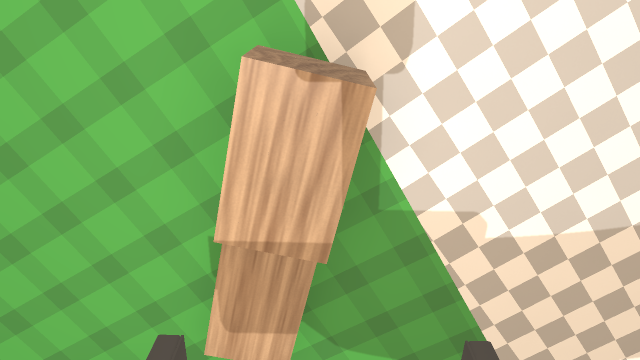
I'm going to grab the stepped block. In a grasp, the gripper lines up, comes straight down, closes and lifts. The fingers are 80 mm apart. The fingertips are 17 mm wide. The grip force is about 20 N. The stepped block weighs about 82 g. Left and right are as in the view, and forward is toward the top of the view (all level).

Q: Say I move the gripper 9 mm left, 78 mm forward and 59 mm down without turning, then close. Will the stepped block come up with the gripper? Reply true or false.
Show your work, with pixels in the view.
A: Open fingertips: (181, 54) and (411, 60)
Their height above the table: 15 mm
Way in: clear.
The fingers overlap it by 20 mm from their tips.
Width at the pads: 43 mm
Once gripped, the pads press on it about 5° from head-on.
Weight: about 82 g
Center of mass: (282, 196), 52 mm horizontally from the middle of where it's gripped
The pads can hold that.
Answer: true
